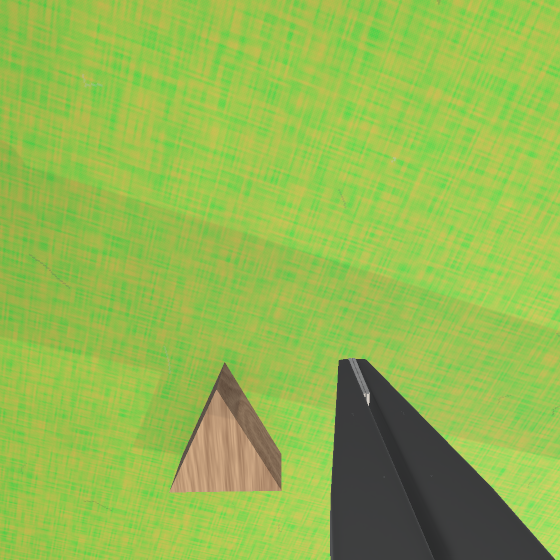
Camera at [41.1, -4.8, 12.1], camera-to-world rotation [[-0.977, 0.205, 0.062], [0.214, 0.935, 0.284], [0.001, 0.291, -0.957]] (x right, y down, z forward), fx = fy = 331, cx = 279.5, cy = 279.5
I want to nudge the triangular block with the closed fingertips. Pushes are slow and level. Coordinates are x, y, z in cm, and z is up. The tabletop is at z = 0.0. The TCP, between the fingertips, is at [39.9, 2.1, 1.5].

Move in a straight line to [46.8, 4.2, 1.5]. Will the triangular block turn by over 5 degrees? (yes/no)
yes
